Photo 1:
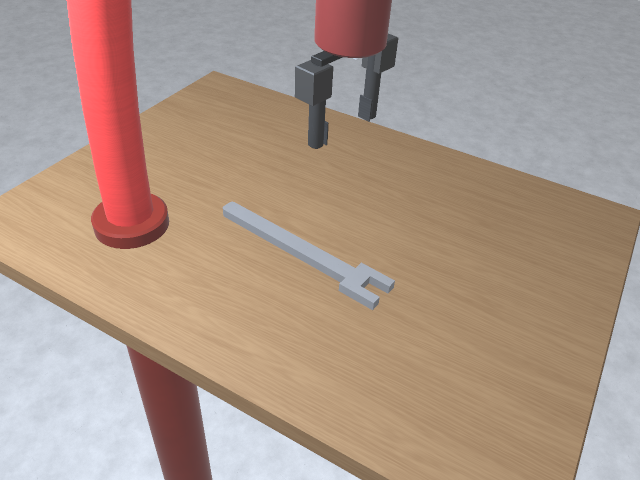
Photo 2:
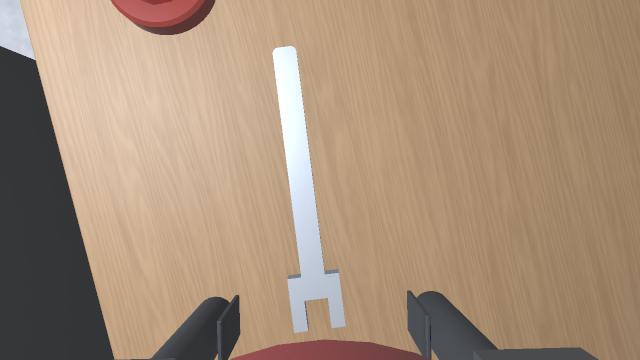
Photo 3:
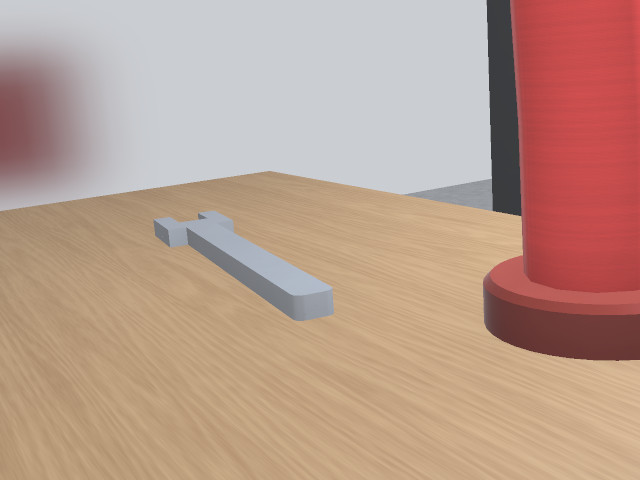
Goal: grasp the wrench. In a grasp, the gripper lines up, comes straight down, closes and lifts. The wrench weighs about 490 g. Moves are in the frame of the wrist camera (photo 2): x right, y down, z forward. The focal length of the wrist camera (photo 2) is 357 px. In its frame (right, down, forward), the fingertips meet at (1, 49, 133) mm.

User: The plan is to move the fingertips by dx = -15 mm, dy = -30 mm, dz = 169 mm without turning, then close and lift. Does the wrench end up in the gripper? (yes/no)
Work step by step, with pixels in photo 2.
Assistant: Open fingertips: (267, 203) and (340, 201)
Their height above the table: 8 mm
Way in: clear.
The fingers overlap it by 3 mm from their tips.
Width at the pads: 20 mm
Once gripped, the pads press on it about 5° from head-on.
Weight: about 490 g
Center of mass: (303, 201), 1 mm horizontally from the middle of where it's gripped
The pads can hold that.
Answer: yes
